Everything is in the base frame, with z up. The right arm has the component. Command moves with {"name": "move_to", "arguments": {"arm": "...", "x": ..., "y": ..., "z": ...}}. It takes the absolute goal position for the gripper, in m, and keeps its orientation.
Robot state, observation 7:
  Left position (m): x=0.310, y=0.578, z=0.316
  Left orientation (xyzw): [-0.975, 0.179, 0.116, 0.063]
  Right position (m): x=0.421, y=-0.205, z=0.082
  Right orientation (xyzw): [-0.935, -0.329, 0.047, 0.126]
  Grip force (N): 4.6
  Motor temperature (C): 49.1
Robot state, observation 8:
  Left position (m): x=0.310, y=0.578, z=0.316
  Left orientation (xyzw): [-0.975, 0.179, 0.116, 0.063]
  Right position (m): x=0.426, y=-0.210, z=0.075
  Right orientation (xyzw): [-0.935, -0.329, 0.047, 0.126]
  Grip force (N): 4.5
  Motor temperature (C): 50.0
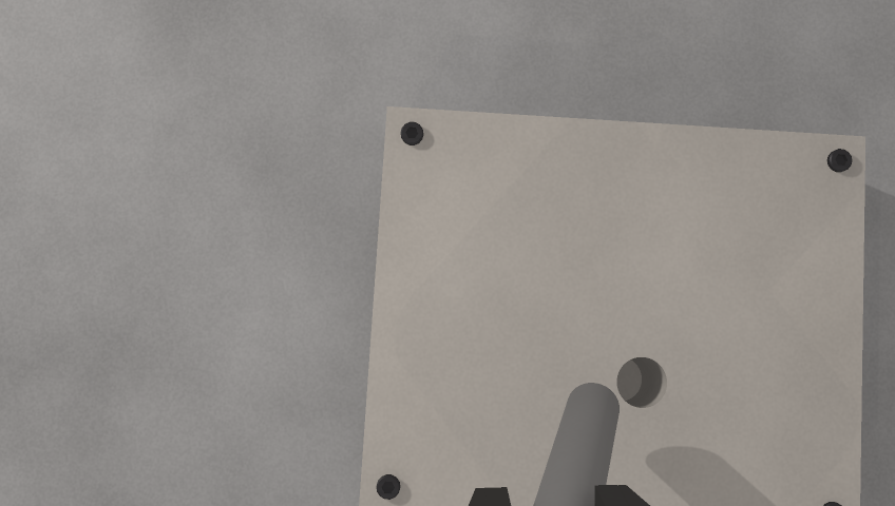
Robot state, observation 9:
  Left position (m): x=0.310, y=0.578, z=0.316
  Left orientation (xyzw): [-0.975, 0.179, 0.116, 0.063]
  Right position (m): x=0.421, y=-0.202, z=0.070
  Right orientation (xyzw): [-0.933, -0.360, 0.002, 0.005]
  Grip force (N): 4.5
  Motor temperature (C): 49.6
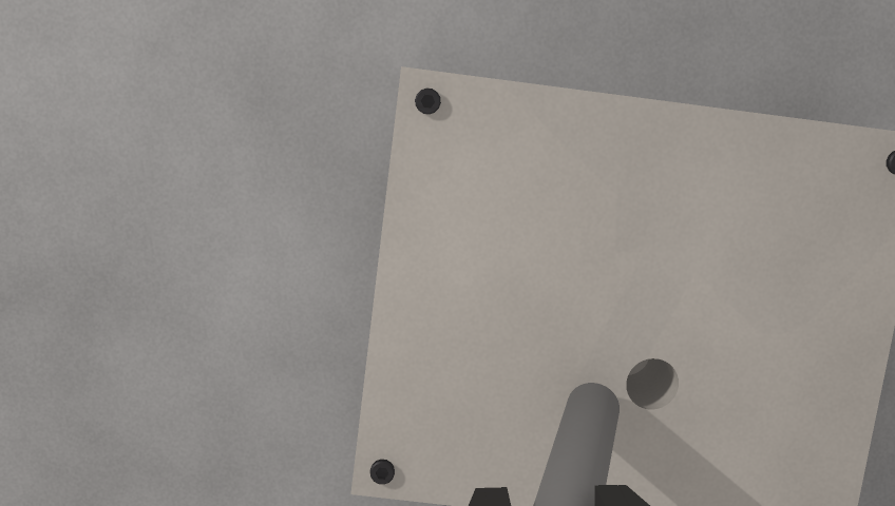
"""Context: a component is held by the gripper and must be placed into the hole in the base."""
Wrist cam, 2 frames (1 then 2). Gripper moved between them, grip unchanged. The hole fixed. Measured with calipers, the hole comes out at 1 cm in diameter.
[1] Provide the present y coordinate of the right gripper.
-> -0.202 m
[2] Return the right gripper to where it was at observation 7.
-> {"name": "move_to", "arguments": {"arm": "right", "x": 0.421, "y": -0.205, "z": 0.082}}
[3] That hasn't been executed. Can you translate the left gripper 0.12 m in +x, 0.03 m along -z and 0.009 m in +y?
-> {"name": "move_to", "arguments": {"arm": "left", "x": 0.430, "y": 0.587, "z": 0.286}}
